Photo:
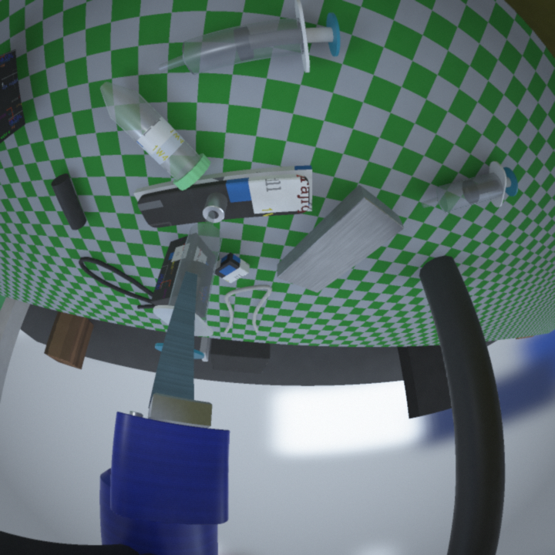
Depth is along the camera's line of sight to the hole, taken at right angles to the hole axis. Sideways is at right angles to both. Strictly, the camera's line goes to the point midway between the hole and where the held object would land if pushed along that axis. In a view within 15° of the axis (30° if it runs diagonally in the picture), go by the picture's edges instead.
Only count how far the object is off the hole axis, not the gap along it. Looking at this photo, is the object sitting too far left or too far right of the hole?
It's sitting too far left.

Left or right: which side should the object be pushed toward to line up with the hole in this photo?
right

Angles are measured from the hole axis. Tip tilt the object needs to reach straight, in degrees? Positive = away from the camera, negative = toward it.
+7°

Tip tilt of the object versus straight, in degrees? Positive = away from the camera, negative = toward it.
-7°

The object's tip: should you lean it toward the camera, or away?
away
